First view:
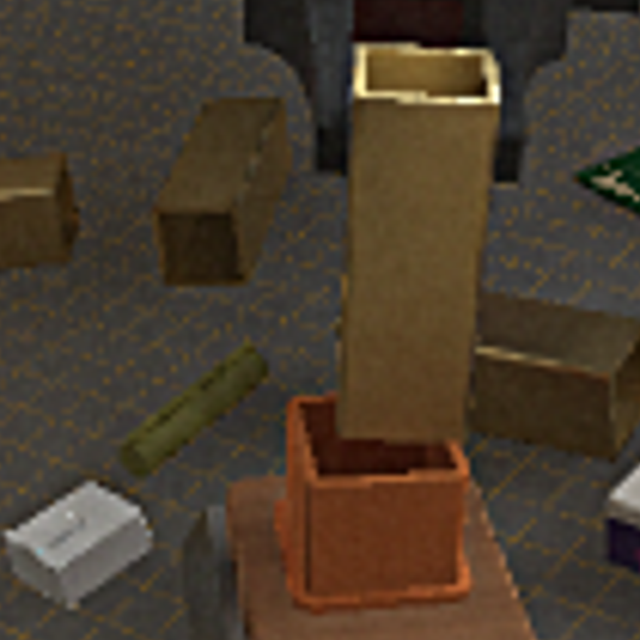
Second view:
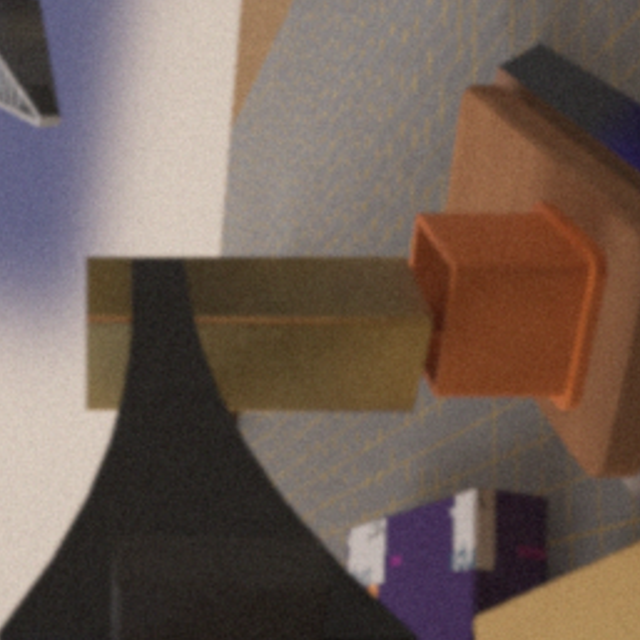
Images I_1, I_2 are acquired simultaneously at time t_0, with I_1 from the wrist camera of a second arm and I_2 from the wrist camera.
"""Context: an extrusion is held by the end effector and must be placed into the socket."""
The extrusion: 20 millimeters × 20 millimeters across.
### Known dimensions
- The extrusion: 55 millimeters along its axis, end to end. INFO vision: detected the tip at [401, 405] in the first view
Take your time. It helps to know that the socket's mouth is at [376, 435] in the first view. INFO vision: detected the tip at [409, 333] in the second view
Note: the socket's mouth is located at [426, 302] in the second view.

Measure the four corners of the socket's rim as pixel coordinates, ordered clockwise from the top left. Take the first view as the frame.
[298, 402], [430, 394], [458, 470], [318, 479]
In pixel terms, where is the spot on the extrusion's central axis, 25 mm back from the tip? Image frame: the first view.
[411, 263]
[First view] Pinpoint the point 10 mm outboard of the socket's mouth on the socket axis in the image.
[379, 380]
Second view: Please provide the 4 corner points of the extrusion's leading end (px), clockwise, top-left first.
[405, 253], [433, 320], [412, 416], [388, 345]
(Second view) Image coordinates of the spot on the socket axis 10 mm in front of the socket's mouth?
[367, 302]
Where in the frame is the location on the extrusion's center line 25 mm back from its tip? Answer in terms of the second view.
[262, 333]
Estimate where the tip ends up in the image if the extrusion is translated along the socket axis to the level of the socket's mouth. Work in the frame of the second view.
[428, 333]
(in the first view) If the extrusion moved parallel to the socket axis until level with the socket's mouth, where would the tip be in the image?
[400, 422]
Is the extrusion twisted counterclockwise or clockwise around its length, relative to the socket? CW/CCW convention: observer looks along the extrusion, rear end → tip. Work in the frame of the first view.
clockwise
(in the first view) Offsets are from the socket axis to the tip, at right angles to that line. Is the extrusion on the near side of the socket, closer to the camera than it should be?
No
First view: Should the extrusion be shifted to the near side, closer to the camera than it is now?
Yes
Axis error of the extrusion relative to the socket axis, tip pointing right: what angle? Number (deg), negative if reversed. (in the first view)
0
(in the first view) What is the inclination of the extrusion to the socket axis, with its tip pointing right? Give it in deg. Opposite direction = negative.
0
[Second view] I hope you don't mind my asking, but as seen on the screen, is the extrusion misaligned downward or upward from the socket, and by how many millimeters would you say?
Downward, 5.4 mm
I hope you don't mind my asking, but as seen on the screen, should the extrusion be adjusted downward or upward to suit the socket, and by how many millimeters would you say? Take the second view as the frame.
Upward, 5.4 mm
